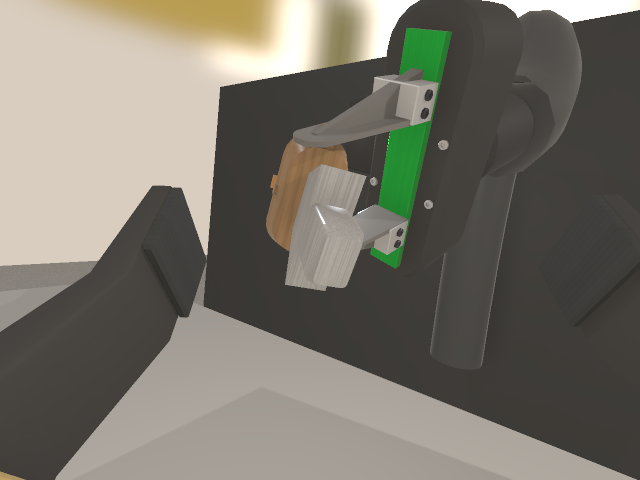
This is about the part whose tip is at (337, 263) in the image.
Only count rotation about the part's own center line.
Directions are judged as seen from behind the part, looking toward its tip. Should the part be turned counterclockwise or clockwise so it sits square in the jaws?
clockwise
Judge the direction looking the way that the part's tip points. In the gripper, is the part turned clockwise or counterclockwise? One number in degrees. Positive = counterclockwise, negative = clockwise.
16
